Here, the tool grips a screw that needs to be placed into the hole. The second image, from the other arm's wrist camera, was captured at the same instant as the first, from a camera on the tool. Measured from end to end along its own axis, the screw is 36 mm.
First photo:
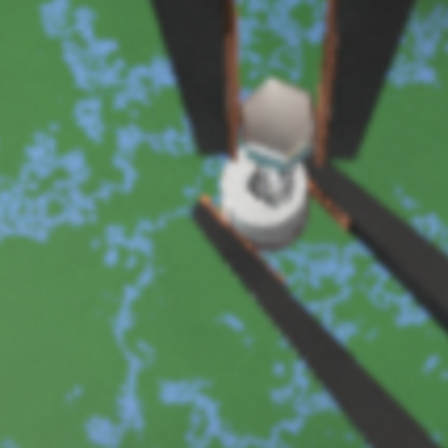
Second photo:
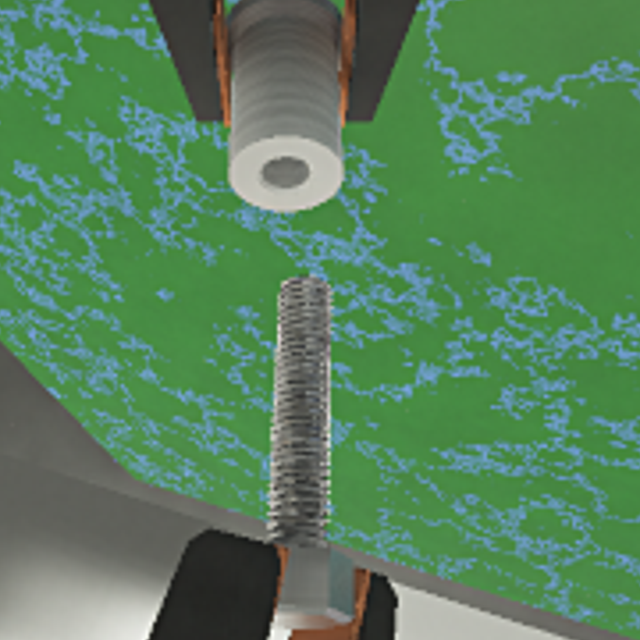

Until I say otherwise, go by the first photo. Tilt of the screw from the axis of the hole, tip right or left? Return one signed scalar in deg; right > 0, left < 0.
-1
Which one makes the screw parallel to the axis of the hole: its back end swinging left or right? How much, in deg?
left, 1°
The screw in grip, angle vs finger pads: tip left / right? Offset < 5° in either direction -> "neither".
neither
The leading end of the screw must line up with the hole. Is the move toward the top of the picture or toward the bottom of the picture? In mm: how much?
up, 5 mm
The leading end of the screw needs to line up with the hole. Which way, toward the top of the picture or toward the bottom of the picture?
up
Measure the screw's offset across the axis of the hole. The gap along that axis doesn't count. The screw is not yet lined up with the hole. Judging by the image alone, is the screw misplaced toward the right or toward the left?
Toward the right
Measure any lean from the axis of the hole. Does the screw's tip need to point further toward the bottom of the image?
No
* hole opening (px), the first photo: [263, 183]
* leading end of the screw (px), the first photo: [275, 190]
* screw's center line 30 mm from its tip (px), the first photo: [277, 132]
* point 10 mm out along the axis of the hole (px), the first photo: [262, 171]
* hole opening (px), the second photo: [286, 176]
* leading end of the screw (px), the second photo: [305, 288]
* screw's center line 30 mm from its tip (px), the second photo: [296, 560]
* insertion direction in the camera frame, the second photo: [-0.01, -0.86, 0.50]
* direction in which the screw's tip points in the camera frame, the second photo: [0.04, -0.88, 0.48]
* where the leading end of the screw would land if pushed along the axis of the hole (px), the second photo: [302, 147]
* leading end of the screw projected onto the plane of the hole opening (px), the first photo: [276, 214]
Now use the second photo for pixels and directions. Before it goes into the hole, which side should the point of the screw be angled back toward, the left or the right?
It should be angled back toward the left.
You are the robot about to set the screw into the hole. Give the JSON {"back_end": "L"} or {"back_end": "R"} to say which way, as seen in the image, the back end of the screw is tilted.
{"back_end": "L"}
